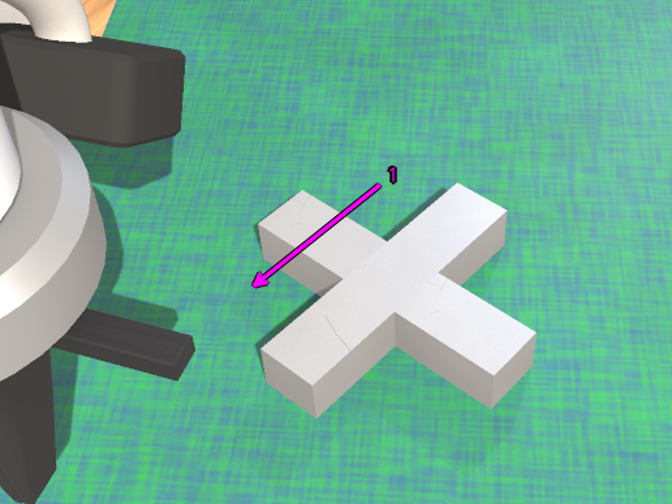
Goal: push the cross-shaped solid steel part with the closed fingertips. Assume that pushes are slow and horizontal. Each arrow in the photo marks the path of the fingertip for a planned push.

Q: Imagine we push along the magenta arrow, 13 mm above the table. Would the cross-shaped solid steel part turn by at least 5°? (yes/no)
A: yes
